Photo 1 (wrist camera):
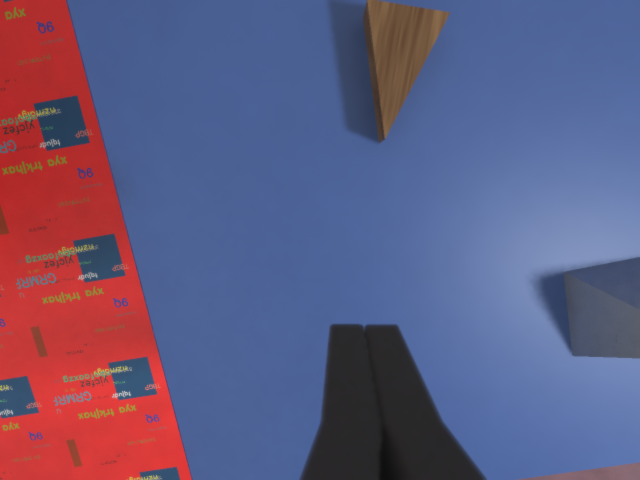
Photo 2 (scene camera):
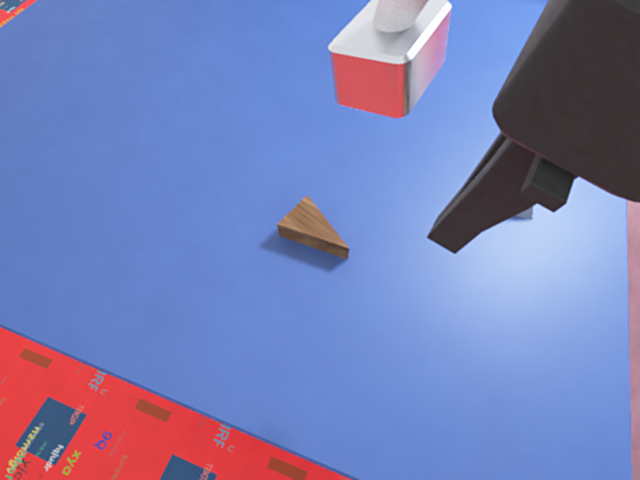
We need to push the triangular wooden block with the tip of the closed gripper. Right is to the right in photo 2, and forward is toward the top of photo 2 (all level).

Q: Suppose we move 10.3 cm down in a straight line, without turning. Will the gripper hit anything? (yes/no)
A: no
